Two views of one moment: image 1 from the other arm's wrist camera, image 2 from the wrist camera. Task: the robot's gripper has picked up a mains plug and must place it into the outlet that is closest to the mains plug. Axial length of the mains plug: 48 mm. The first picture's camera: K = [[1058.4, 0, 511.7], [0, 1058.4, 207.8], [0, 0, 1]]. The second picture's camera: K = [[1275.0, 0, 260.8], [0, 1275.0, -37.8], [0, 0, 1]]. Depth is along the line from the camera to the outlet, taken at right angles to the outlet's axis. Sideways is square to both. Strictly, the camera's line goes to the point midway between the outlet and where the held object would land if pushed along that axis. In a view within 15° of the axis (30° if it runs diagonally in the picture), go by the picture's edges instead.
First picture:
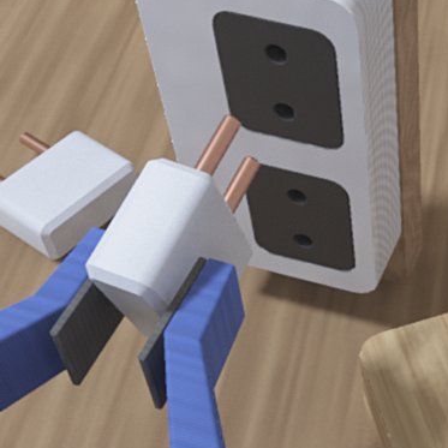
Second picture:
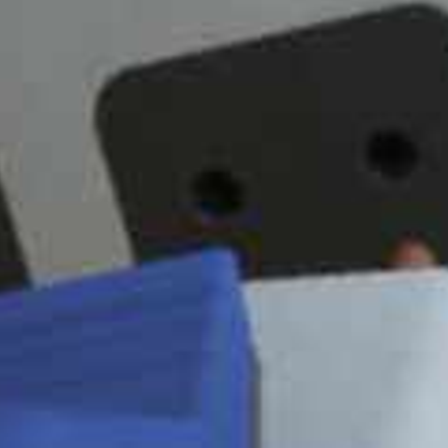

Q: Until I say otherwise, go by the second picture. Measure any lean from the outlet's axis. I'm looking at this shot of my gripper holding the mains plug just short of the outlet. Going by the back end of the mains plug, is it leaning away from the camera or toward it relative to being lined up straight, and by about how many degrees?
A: Toward the camera, 3°

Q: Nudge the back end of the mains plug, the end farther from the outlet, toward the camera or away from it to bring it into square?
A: Away from it

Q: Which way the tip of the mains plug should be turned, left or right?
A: It should be turned to the left.
